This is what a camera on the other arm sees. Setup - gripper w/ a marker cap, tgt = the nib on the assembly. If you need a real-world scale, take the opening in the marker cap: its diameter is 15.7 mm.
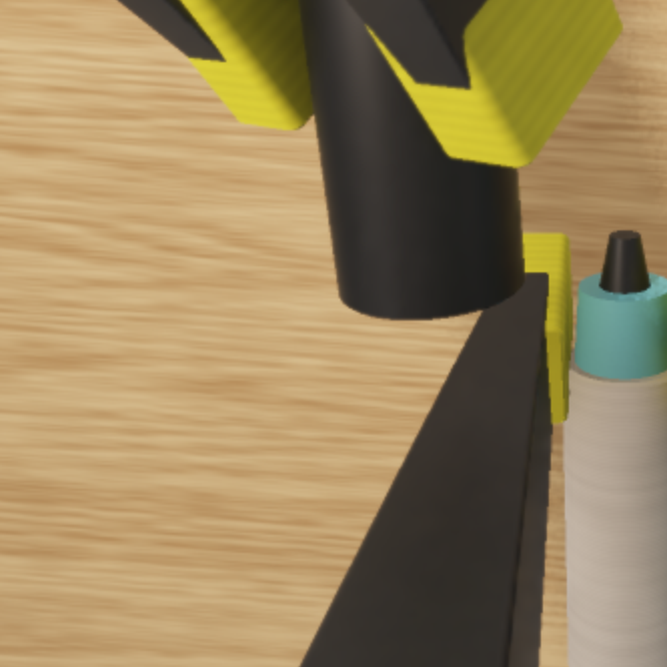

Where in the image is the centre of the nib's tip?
(624,234)
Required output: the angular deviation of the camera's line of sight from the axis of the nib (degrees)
73
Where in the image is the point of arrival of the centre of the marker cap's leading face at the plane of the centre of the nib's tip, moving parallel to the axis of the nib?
(436,337)
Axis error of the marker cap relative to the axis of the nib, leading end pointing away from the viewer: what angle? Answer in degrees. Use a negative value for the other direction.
2
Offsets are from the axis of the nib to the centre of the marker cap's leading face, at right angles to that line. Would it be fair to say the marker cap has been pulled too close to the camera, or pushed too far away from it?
pulled
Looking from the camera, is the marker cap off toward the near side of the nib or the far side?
Near side
